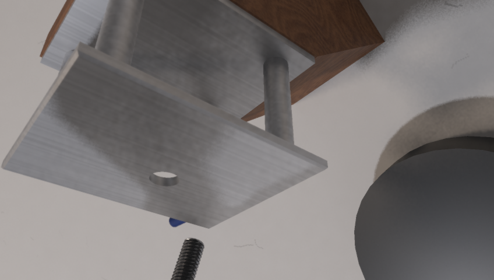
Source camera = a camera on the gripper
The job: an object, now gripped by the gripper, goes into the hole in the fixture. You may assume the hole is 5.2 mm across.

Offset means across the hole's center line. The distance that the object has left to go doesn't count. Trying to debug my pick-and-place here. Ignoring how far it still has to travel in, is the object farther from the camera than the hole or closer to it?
Farther

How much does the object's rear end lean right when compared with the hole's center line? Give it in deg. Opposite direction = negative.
-12.9

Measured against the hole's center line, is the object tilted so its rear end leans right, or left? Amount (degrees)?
12.9 degrees left

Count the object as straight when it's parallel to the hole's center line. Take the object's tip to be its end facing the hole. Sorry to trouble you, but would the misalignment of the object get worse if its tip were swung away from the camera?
Yes

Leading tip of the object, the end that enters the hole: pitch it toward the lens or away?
Toward the lens
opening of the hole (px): x=164, y=179
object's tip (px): x=194, y=243
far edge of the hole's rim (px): x=164, y=186
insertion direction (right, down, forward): [0.00, -0.83, 0.55]
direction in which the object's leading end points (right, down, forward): [0.20, -0.71, 0.68]
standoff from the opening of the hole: 1 mm
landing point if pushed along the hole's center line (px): x=194, y=240
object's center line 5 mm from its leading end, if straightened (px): x=192, y=264
